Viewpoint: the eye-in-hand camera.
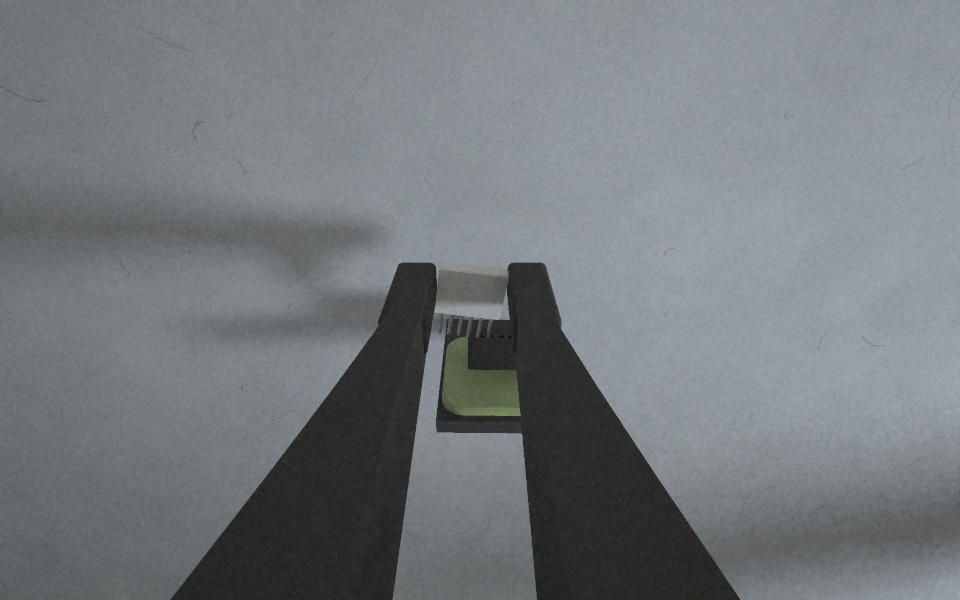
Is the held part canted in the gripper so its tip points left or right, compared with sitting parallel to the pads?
left
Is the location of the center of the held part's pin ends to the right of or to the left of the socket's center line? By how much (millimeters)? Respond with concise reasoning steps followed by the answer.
Tip at (463,335), socket at (505,336)
Gap along the axis ≈ 2.1 mm
Pushed straight in, it lands at (463,341)
Its miss has a component of 42.0 px left
Scale that way ≈ 3.74 px/mm
Offset = 42.0 / 3.74 = 11.2 mm
Answer: 11.2 mm left
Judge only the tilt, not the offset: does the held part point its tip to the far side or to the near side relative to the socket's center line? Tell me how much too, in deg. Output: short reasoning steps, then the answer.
If it were straight, the held part would be seen about 52° from end-on
It's seen about 48° from end-on
Its rear end leans 52 - 48 = 4° to the near side, so its tip points to the far side
Answer: 4° to the far side
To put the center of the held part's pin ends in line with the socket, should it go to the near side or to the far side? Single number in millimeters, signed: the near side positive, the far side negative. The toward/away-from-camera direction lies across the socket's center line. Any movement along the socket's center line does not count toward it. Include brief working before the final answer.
Tip at (463,335), socket at (505,336)
Gap along the axis ≈ 2.1 mm
Pushed straight in, it lands at (463,341)
Its miss has a component of 5.8 px to the near side
Scale that way ≈ 2.32 px/mm
Offset = 5.8 / 2.32 = 2.5 mm
Answer: -2.5
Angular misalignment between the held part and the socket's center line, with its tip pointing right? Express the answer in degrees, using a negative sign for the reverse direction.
-8
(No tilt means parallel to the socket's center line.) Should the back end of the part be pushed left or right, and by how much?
Left, 8°
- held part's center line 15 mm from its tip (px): (471,289)
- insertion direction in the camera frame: [-0.01, 0.84, 0.55]
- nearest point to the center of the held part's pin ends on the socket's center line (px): (505,330)
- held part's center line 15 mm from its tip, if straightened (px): (462,286)
